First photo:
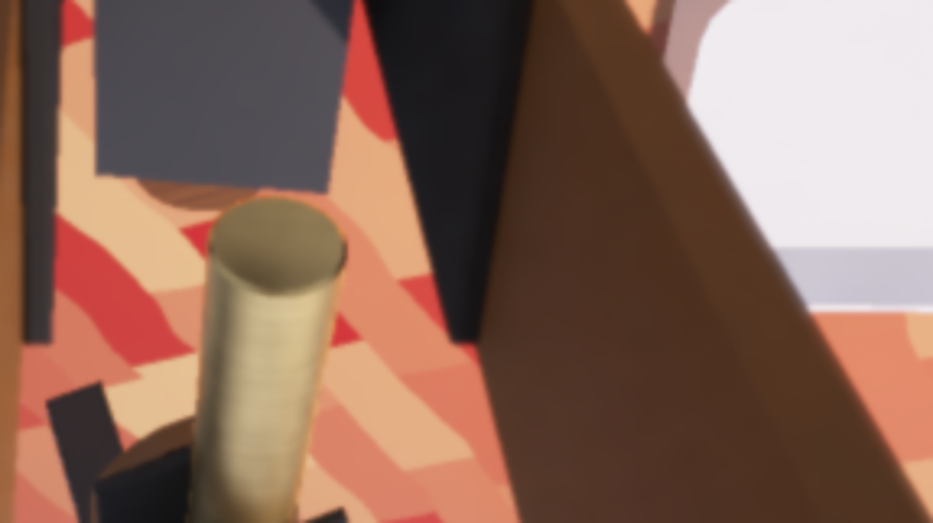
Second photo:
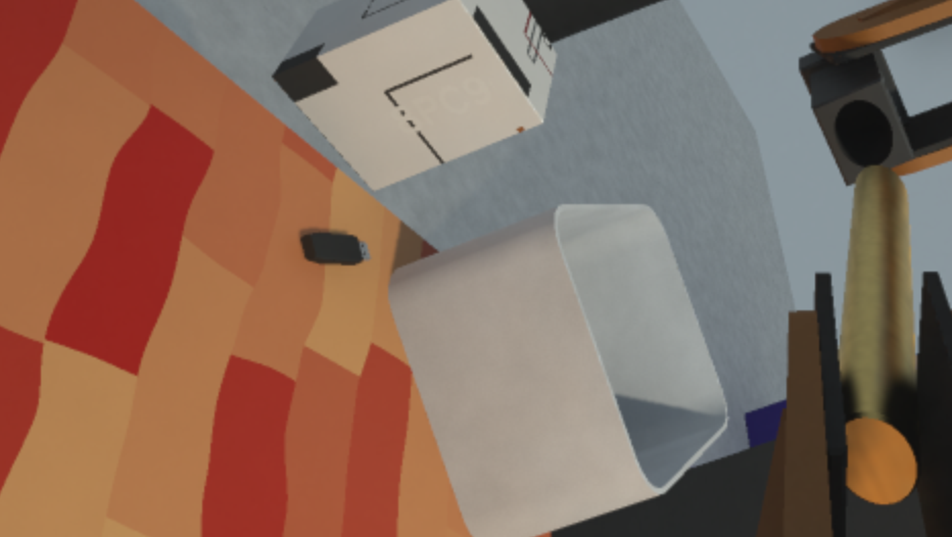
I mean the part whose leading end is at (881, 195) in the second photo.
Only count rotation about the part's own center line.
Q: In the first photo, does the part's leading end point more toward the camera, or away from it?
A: toward
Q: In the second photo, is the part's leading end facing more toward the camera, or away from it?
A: away
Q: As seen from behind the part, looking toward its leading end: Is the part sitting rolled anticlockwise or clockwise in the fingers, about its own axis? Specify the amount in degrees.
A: 21.3 degrees anticlockwise
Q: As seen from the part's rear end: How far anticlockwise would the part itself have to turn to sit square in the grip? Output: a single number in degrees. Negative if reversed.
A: -21.3
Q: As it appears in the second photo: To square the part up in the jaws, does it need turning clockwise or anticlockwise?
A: clockwise
